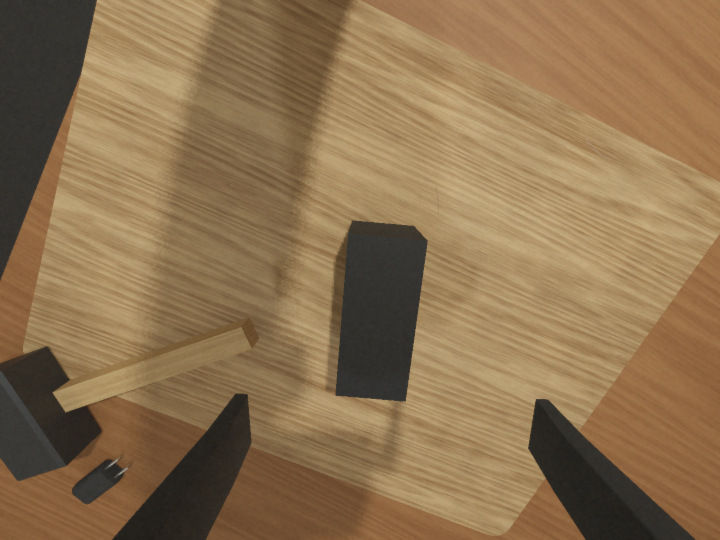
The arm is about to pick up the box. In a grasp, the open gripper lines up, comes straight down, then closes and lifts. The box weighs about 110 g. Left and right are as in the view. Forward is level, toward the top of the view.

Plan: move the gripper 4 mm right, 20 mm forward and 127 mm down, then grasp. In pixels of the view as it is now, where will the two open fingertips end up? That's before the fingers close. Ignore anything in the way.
[310, 274] and [460, 277]

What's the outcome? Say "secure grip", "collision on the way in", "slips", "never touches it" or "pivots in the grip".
secure grip
